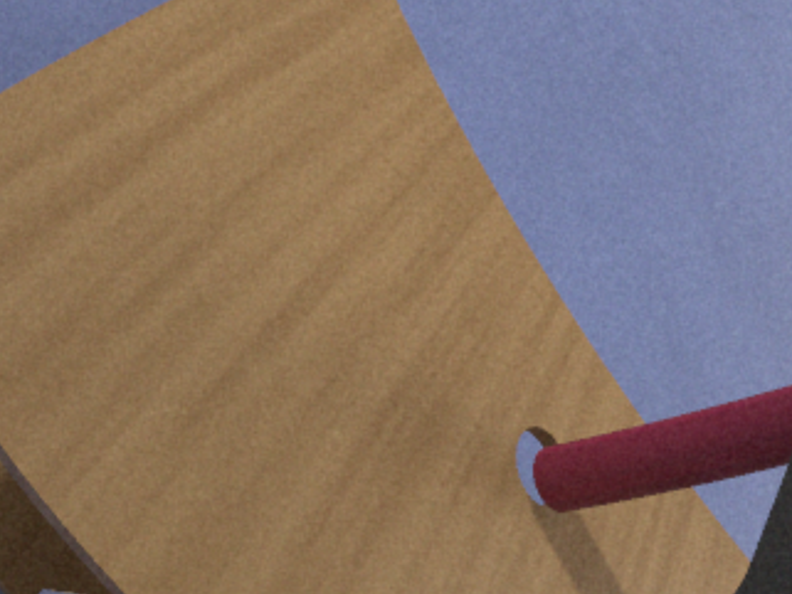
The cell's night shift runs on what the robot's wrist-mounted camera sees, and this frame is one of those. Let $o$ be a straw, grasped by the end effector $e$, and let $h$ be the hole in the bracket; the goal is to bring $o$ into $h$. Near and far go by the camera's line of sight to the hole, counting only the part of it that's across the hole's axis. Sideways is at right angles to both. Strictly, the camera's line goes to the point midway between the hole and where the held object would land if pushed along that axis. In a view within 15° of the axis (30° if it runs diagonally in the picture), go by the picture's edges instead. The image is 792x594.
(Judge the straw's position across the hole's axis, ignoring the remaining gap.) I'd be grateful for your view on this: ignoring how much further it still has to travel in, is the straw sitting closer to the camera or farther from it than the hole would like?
closer

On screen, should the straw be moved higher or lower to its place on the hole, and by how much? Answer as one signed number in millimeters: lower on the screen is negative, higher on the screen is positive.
+2 mm

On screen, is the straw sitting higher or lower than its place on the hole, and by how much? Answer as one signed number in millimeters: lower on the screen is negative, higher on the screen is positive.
-2 mm

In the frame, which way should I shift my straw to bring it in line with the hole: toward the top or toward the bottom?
top

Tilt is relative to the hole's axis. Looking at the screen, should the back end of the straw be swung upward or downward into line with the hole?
downward

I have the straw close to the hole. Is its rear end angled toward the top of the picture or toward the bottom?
Top

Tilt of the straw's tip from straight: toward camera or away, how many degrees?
Away, 2°

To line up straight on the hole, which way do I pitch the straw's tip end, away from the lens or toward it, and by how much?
Toward the lens, 2°
